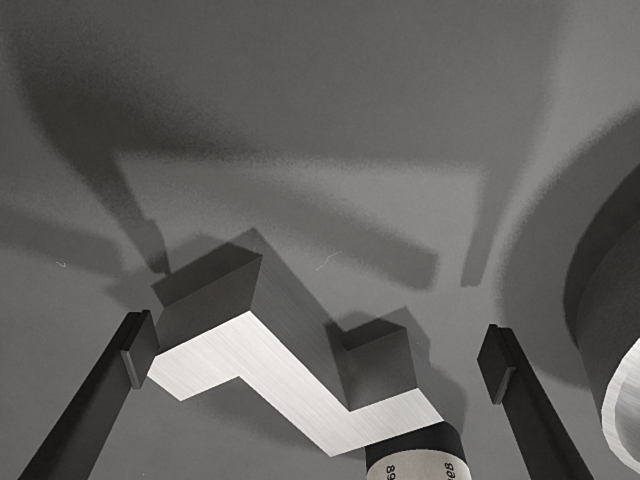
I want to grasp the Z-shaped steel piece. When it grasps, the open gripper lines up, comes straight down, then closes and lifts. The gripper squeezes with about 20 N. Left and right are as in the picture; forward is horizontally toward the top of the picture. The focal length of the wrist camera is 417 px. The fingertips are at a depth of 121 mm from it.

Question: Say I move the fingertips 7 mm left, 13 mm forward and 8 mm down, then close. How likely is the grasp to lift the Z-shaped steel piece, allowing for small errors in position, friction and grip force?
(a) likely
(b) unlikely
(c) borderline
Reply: b

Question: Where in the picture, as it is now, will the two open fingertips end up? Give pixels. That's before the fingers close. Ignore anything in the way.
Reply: (132, 275) and (459, 288)

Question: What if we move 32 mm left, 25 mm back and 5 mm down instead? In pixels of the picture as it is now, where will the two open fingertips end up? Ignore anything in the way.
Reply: (83, 367) and (365, 379)
